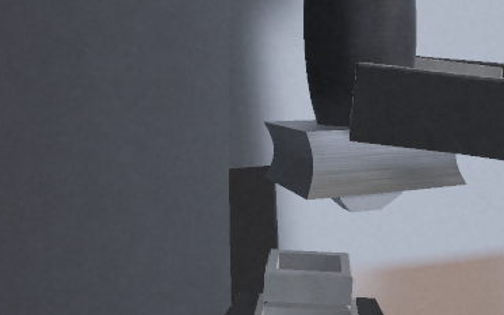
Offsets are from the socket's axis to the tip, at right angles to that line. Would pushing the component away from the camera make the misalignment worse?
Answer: No
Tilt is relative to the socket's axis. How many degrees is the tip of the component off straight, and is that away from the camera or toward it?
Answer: 4°, toward the camera
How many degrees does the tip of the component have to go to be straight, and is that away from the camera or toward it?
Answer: 4°, away from the camera
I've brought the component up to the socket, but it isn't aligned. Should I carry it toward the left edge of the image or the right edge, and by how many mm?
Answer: The left edge, 11 mm
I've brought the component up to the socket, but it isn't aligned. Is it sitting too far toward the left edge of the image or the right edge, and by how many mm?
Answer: The right edge, 11 mm
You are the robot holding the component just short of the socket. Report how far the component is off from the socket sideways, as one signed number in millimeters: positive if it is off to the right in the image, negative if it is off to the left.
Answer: +11 mm
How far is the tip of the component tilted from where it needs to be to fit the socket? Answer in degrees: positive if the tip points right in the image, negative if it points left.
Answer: +4°
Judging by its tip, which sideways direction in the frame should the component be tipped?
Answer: Left
